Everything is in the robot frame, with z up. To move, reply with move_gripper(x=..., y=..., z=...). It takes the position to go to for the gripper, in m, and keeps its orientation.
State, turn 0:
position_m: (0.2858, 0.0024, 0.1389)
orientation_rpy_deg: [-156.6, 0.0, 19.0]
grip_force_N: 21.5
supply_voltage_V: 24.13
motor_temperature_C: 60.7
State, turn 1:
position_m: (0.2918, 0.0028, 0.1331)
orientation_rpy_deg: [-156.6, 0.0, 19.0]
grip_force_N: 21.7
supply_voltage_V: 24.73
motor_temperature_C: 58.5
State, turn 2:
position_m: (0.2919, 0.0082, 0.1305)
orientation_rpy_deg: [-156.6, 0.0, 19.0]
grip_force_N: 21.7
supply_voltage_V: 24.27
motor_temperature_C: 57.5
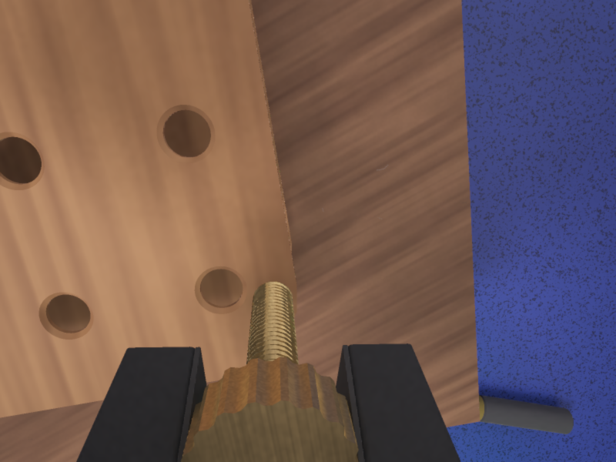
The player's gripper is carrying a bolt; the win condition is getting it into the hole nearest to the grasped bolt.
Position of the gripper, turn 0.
(0.2858, 0.0024, 0.1389)

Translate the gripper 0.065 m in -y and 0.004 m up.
move_gripper(x=0.2919, y=-0.0568, z=0.1345)
